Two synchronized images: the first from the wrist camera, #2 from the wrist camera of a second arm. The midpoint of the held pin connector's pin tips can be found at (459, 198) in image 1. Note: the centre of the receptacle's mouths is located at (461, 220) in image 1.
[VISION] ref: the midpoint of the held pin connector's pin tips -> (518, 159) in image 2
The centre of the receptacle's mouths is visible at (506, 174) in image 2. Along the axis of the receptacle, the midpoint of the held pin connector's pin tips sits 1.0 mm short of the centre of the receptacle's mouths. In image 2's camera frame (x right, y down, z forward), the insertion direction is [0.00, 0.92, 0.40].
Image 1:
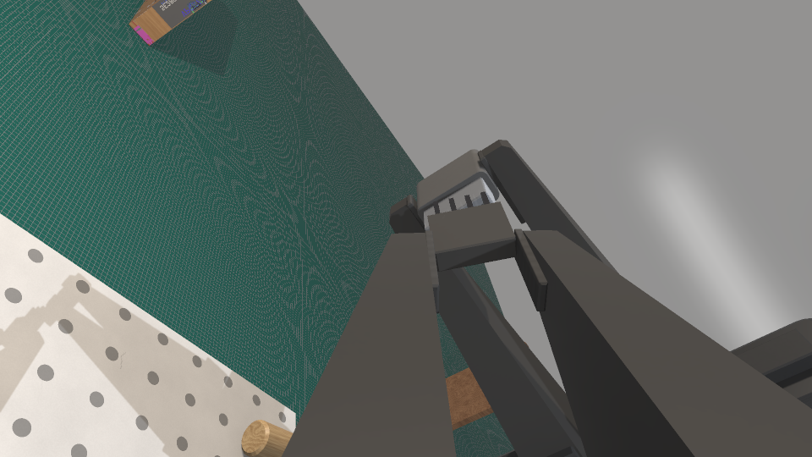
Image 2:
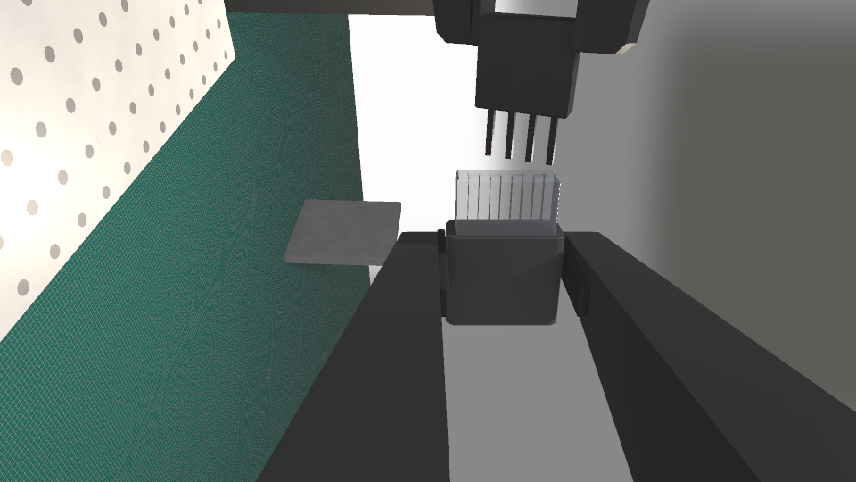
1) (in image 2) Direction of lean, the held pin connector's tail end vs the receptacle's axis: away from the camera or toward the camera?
Toward
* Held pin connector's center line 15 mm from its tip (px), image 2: (527, 68)

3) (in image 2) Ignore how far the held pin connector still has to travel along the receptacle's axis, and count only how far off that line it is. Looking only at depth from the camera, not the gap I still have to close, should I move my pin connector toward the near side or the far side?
Toward the near side.

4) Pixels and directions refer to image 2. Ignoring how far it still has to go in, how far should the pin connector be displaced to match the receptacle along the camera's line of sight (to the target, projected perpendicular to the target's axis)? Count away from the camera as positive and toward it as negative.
-6 mm
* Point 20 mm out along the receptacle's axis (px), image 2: (514, 43)
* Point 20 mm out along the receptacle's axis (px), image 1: (470, 266)
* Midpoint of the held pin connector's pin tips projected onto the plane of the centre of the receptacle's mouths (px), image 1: (458, 196)

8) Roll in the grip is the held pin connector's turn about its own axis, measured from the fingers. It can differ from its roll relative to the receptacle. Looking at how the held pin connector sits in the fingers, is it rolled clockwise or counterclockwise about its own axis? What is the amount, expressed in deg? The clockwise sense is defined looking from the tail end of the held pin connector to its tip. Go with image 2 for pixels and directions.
9.9 deg counterclockwise
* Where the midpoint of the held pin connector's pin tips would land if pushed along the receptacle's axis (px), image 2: (518, 165)

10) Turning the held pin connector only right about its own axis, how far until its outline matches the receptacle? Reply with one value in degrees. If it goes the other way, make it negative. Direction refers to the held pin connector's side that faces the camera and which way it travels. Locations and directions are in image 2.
23.1

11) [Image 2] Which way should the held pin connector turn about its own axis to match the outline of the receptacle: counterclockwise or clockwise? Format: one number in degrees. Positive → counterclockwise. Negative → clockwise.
23.1
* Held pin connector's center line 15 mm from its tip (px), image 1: (469, 233)

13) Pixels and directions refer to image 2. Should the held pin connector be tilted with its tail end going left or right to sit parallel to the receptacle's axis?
Left

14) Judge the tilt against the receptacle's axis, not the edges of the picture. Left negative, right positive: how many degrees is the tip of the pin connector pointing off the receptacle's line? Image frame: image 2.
-1.5°
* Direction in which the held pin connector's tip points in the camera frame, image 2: [-0.01, 0.88, 0.47]
